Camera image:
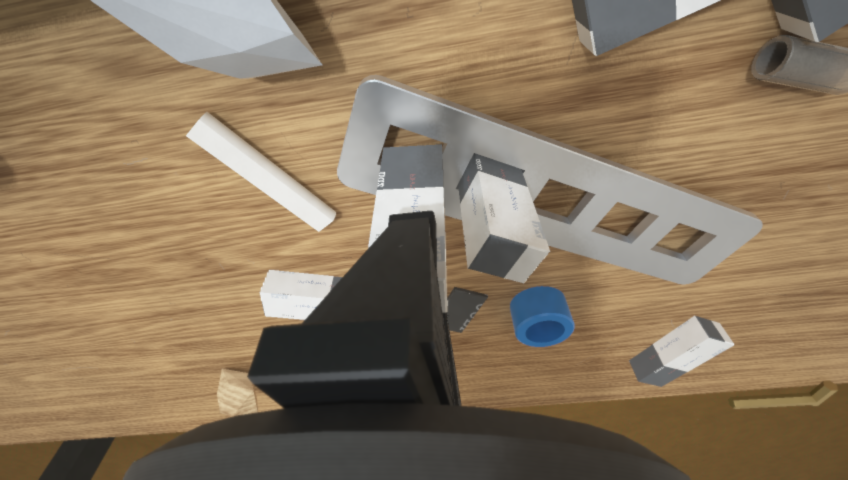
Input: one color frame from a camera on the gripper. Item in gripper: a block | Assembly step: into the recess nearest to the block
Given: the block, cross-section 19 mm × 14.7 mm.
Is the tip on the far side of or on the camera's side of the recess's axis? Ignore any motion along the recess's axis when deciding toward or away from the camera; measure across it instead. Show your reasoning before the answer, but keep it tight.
Tip at [414, 163], recess at [411, 154]
Gap along the axis ≈ 7.5 mm
Pushed straight in, it lands at [415, 152]
Its miss has a component of 2.0 px towards the camera
Scale that way ≈ 2.53 px/mm
Offset = 2.0 / 2.53 = 0.8 mm
Answer: camera's side
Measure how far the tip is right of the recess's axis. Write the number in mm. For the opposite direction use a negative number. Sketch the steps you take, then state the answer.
Tip at [414, 163], recess at [411, 154]
Gap along the axis ≈ 7.5 mm
Pushed straight in, it lands at [415, 152]
Its miss has a component of 3.6 px right
Scale that way ≈ 2.84 px/mm
Offset = 3.6 / 2.84 = 1.3 mm
Answer: 1.3
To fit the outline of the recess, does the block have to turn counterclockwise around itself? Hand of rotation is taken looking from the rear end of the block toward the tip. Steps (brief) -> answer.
Across its tip, its midline runs from [388, 165] to [441, 162]
Matched to the recess, that would run from [389, 155] to [439, 171]
So it's rolled about 25° counterclockwise
Answer: no
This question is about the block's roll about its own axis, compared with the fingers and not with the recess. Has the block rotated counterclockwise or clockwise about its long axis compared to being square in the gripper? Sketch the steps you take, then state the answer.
Across its tip, its midline runs from [388, 165] to [441, 162]
Square in the fingers, that would run from [388, 166] to [441, 160]
So it's rolled about 4° clockwise
Answer: clockwise
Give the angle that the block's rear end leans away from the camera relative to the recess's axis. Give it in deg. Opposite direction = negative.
6
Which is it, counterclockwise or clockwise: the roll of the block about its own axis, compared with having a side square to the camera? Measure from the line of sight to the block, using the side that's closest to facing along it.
counterclockwise
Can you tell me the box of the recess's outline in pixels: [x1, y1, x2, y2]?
[377, 124, 447, 181]
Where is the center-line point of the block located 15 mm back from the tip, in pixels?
[413, 193]
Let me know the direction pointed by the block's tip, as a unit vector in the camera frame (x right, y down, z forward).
[0.02, -0.74, 0.67]
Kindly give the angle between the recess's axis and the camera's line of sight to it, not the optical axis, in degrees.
30
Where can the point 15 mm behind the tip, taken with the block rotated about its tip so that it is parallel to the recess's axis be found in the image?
[413, 189]
